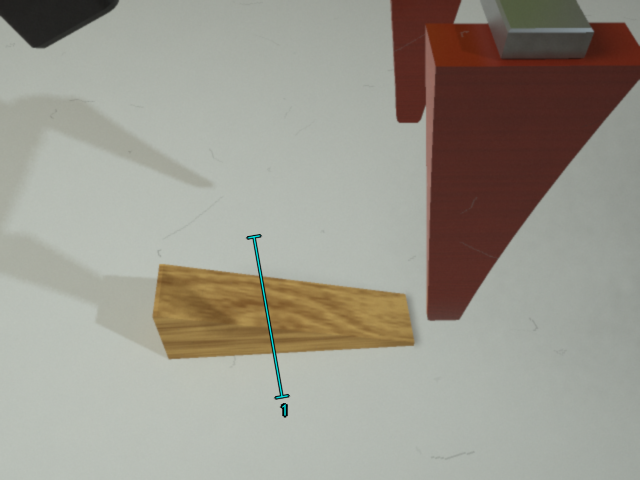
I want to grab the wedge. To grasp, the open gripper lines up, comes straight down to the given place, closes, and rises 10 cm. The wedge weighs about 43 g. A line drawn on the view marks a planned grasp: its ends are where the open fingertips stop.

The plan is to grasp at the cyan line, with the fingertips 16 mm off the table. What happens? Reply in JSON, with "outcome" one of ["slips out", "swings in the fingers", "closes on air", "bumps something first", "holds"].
{"outcome": "holds"}
